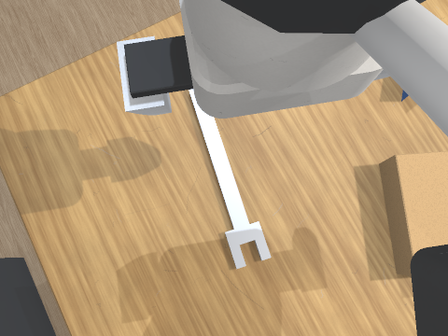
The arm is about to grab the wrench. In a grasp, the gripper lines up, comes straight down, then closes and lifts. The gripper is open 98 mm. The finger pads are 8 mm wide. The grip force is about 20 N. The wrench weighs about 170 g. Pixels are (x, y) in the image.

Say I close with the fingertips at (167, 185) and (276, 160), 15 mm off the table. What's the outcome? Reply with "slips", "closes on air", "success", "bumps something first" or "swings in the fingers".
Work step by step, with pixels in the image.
Way in: clear.
Between the pads: nothing. They close 6 mm short of it.
Answer: closes on air
